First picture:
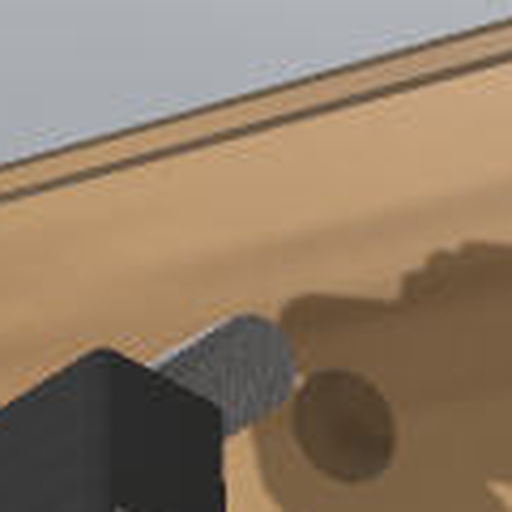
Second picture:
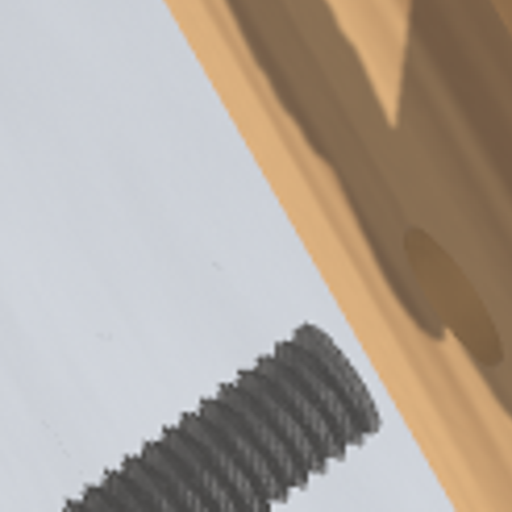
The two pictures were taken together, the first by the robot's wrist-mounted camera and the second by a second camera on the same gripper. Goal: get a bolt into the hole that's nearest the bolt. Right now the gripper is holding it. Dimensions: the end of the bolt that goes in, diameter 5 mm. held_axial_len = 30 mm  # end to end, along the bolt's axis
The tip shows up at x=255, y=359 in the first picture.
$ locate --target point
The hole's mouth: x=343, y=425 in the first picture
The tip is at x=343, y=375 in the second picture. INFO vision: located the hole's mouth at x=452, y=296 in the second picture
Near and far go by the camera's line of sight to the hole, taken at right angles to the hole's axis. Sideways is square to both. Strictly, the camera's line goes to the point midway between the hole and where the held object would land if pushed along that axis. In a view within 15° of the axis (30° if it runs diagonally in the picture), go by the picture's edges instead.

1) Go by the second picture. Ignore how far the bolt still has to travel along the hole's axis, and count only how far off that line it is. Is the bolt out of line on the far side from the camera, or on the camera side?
On the far side from the camera, 5.1 mm.
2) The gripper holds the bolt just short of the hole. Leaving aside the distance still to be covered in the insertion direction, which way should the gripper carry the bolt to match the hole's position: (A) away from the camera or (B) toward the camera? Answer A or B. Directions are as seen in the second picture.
B
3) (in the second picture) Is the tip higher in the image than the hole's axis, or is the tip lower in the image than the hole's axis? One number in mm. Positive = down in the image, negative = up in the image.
0.1
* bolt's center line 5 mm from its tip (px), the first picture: x=204, y=391
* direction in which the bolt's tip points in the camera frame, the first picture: [0.54, -0.07, 0.84]
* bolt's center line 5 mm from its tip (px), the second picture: x=238, y=454
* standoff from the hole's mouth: 3.8 mm
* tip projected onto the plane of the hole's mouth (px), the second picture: x=423, y=319
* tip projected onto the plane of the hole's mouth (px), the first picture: x=291, y=335
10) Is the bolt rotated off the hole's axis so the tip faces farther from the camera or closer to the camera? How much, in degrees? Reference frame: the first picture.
closer, 2°
